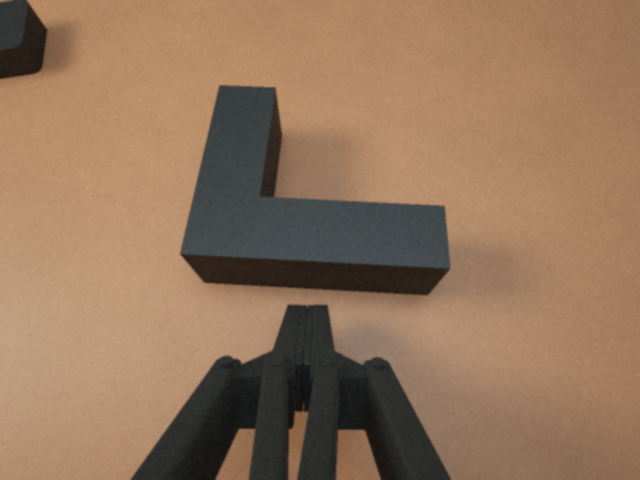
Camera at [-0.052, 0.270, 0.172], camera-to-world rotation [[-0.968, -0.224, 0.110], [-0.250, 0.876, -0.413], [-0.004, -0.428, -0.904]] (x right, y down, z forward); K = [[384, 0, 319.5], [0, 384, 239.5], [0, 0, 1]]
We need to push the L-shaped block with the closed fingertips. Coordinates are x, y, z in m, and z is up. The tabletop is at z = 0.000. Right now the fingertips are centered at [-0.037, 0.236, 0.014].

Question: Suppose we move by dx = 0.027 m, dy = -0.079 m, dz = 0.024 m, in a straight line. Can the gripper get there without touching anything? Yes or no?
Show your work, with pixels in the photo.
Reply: Path of the gripper's tip: [307, 324] to [294, 127]
Height above the table: 0.014 m to 0.038 m
After 0.015 m, a finger hits the L-shaped block at [323, 269].
Answer: No

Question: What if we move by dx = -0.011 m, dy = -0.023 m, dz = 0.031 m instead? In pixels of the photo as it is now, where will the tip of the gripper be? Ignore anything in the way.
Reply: [352, 251]

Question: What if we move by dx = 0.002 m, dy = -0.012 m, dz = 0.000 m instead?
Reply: [311, 297]

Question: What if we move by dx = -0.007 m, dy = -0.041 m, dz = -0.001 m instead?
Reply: [346, 242]

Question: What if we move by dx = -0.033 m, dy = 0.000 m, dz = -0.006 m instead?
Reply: [384, 347]

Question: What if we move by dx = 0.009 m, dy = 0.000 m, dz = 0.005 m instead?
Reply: [285, 316]
